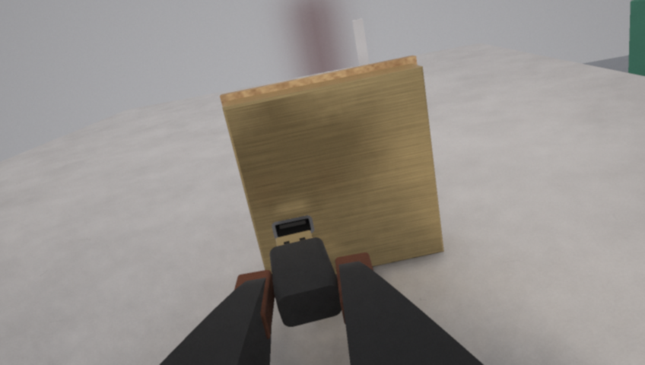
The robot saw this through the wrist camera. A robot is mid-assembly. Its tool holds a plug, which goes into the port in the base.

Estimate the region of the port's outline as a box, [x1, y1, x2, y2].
[274, 217, 311, 237]

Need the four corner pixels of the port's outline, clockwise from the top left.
(274, 225), (308, 217), (311, 230), (277, 237)

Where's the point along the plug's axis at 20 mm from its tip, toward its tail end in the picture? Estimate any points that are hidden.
(300, 267)

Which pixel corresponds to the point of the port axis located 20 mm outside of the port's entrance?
(294, 253)

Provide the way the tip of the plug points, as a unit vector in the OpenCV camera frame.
[-0.16, -0.30, 0.94]

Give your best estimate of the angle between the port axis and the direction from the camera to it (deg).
23.9°

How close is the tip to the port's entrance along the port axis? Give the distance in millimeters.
9.9 mm

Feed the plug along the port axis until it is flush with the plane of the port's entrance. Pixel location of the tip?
(293, 227)

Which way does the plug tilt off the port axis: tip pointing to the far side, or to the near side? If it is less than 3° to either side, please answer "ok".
ok

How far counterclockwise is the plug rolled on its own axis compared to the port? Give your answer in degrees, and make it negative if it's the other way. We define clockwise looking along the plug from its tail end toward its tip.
-0.6

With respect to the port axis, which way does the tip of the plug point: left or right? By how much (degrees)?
left, 4.6°
